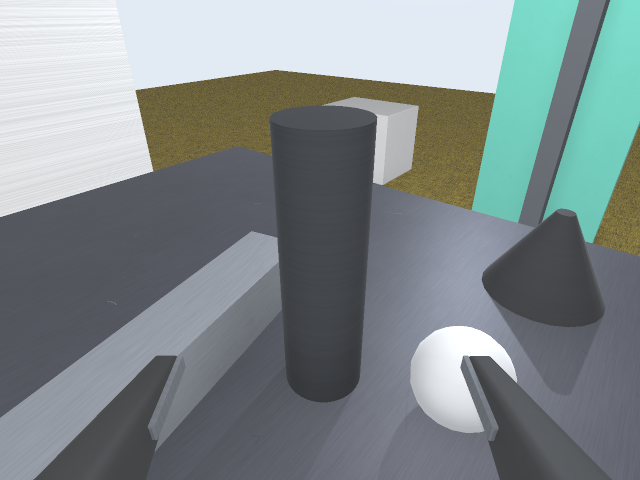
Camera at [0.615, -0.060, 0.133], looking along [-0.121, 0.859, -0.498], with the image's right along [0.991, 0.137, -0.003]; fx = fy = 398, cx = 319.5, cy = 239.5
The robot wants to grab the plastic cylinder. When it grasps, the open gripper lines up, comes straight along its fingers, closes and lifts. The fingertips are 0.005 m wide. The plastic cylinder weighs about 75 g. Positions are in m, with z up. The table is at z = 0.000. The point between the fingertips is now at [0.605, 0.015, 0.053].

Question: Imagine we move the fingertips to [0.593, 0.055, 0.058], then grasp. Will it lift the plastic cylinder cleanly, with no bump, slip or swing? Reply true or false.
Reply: true

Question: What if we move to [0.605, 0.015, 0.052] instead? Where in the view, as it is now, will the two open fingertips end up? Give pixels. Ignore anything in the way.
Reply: [185, 362] and [460, 363]

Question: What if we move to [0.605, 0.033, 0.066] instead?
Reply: [204, 281] and [458, 281]
